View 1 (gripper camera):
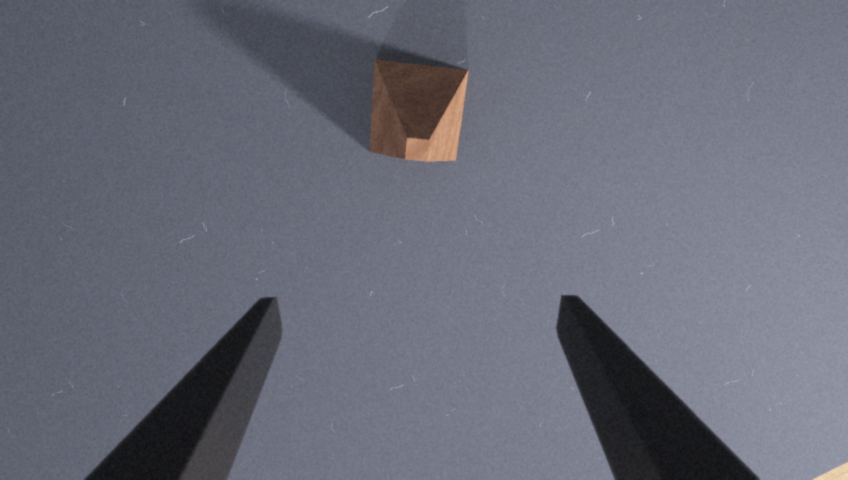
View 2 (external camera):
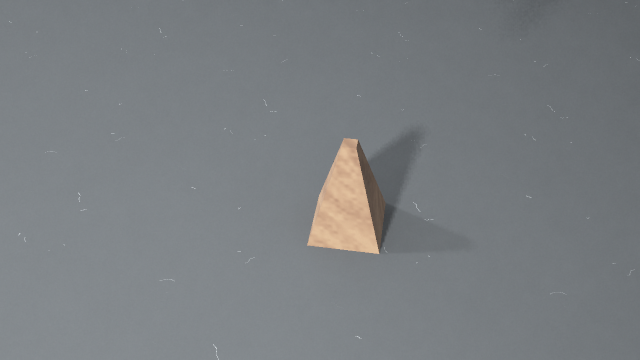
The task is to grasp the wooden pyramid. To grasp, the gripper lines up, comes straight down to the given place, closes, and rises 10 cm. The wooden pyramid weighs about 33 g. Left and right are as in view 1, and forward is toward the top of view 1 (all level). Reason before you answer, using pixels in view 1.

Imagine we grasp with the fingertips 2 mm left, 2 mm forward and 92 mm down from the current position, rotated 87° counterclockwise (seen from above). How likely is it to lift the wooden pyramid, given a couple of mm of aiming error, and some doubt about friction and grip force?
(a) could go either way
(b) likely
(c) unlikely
Open fingertips: (410, 213) and (416, 77)
Their height above the table: 78 mm
Way in: clear.
Between the pads: nothing. They close 12 mm short of it.
Answer: c
